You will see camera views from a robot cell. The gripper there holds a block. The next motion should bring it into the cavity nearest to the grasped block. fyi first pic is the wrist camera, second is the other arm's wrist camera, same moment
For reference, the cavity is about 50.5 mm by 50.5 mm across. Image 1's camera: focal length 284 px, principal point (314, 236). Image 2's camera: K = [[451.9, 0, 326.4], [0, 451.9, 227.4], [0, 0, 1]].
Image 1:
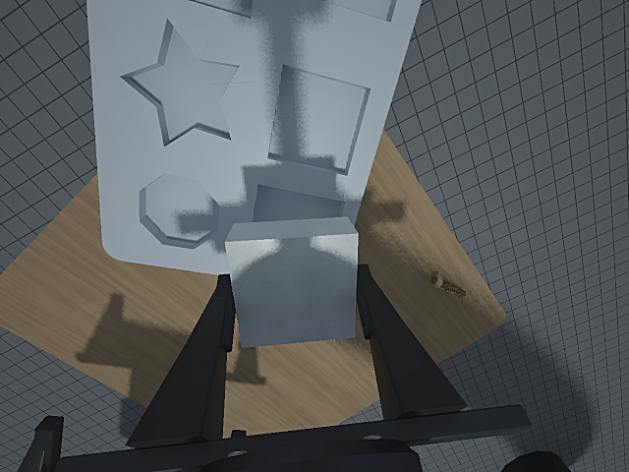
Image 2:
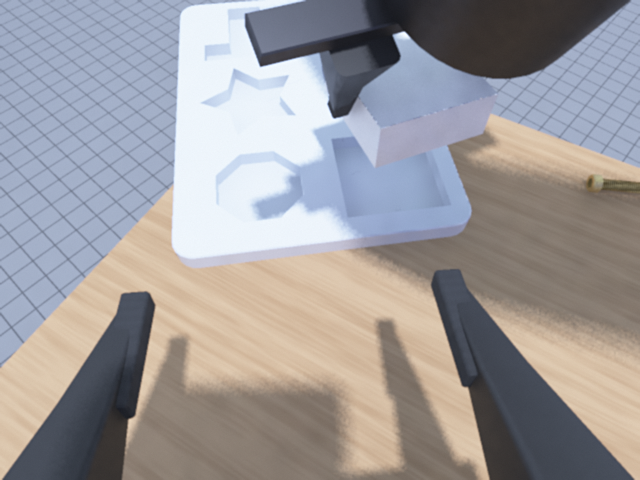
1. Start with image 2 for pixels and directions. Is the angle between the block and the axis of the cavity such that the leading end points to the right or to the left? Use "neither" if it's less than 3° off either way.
neither
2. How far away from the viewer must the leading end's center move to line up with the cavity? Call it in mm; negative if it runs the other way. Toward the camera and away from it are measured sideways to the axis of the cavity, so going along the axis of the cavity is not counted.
+1.1
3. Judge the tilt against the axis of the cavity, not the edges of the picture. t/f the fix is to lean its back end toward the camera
true
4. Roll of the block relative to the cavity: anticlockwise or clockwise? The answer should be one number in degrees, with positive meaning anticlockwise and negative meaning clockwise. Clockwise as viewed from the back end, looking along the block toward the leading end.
+14
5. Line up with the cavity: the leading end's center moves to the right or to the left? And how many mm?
0.4 mm left
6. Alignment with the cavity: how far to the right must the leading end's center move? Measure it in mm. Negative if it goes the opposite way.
-0.4
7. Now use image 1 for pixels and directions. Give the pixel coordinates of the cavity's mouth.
(293, 233)
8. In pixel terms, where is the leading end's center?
(294, 270)
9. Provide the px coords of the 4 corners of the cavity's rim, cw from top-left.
(257, 184), (345, 201), (324, 276), (245, 263)
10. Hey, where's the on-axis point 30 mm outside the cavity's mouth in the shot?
(294, 257)
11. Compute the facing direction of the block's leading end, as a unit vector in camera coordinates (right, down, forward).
[-0.09, -0.37, 0.93]
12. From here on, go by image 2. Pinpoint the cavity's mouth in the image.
(388, 170)
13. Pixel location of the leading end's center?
(400, 111)
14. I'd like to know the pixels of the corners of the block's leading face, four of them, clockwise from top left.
(325, 91), (422, 65), (482, 134), (374, 168)
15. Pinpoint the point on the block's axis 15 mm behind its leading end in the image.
(406, 82)
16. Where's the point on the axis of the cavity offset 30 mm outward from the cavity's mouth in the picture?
(396, 127)
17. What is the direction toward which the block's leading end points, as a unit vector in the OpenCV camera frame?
[-0.01, 0.57, 0.82]
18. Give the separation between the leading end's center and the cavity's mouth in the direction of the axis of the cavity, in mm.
40.3
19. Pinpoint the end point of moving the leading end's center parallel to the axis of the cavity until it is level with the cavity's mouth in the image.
(388, 172)
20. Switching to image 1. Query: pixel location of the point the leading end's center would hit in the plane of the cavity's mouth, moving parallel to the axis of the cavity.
(293, 235)
